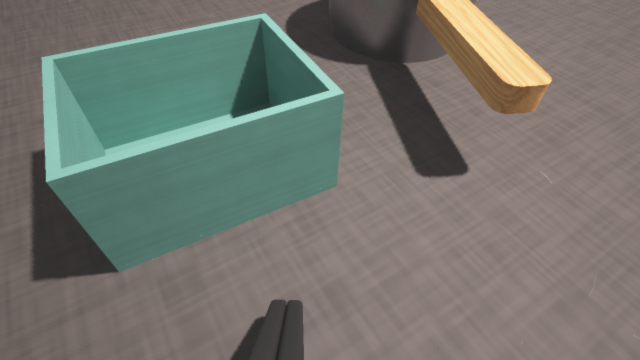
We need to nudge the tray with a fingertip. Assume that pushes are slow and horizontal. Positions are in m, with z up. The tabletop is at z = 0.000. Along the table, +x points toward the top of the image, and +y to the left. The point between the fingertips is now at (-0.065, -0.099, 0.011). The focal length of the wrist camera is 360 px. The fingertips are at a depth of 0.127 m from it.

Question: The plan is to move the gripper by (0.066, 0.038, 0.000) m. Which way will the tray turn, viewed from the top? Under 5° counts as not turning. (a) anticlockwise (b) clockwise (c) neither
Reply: c

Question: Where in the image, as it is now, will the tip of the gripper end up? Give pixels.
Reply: (216, 170)

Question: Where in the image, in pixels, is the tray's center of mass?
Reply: (203, 136)

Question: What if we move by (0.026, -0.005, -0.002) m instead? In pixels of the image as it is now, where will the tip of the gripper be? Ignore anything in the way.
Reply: (302, 247)
